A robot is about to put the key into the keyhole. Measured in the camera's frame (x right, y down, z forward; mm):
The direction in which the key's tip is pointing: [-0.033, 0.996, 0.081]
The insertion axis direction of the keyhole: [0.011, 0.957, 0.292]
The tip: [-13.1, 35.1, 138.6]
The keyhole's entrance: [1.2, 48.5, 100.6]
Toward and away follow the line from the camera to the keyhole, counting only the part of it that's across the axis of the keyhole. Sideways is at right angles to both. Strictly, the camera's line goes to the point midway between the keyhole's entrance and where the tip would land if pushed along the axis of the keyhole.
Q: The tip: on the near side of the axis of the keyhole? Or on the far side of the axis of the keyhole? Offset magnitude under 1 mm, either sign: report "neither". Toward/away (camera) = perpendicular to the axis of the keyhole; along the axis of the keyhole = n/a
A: far side
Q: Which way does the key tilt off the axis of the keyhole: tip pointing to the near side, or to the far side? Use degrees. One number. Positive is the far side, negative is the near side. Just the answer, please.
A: -12
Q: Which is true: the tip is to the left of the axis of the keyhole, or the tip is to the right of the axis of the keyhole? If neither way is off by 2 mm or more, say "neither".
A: left
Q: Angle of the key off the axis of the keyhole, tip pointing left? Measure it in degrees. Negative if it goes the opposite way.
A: 3
